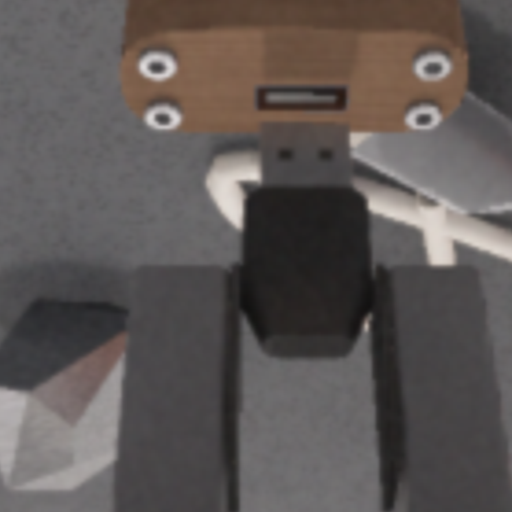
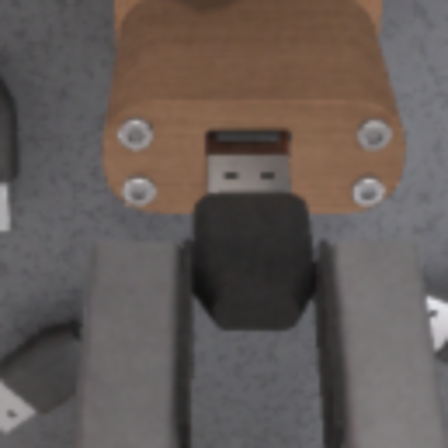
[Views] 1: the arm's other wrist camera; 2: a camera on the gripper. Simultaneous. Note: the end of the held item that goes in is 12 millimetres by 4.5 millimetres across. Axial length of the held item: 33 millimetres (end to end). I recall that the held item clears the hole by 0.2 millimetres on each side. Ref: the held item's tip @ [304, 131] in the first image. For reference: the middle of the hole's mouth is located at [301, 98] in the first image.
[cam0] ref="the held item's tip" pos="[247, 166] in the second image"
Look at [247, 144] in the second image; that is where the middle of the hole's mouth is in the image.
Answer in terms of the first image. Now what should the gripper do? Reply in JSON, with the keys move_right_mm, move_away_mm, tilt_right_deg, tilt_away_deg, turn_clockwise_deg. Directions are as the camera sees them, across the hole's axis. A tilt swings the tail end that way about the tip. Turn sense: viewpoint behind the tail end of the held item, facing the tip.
{"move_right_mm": -0.2, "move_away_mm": 0.0, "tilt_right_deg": 0, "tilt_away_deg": 1, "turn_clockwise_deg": 0}
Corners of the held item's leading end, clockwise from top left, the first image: [259, 120], [349, 121], [347, 142], [259, 141]
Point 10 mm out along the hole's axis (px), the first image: [303, 155]
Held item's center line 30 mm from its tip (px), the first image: [307, 327]
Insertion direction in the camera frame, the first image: [0.00, -0.85, 0.52]
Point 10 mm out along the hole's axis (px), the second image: [249, 181]
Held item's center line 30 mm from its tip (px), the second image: [255, 300]
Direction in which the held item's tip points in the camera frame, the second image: [-0.01, -0.63, 0.77]
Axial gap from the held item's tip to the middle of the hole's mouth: 5.9 mm
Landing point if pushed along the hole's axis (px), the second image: [246, 144]
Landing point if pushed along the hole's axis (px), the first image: [303, 98]
